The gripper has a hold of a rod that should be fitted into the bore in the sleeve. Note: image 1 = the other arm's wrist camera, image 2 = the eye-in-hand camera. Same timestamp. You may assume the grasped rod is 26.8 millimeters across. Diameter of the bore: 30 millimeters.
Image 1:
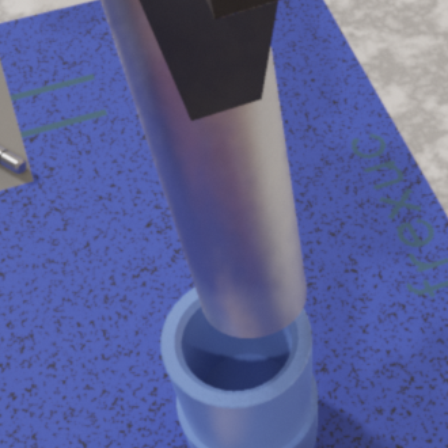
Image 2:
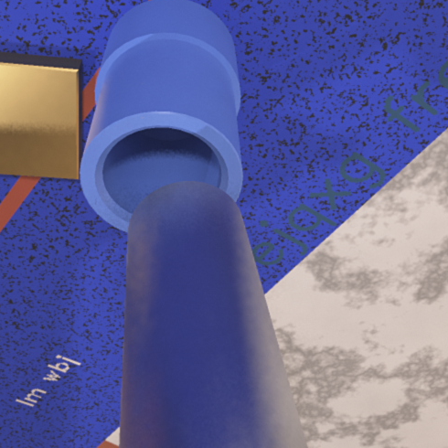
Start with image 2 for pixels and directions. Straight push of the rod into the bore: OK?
Not yet. Swing the rod's back end 4 degrees to the left and 10 degrees away from the viewer, pivoting on its tip. Shift the rod 6.4 mm to the left and 2.3 mm toward the viewer. Then push it straight in.

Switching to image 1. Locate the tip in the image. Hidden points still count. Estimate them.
(254, 295)

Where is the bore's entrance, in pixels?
(236, 337)

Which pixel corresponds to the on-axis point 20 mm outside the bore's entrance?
(229, 299)

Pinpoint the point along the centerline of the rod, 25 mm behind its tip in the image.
(237, 224)

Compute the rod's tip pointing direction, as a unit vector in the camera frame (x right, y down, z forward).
[0.09, 0.58, 0.81]

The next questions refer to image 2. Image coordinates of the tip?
(186, 231)

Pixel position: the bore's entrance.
(162, 180)

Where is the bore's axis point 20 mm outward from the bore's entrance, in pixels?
(157, 237)

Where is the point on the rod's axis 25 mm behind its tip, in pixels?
(195, 304)

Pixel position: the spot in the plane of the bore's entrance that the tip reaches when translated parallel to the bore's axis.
(187, 188)

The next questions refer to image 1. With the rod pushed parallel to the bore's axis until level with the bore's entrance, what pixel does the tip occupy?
(258, 325)

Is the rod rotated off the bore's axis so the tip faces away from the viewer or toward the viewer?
toward

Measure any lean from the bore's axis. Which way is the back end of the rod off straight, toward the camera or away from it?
Away from the camera, by 10°.
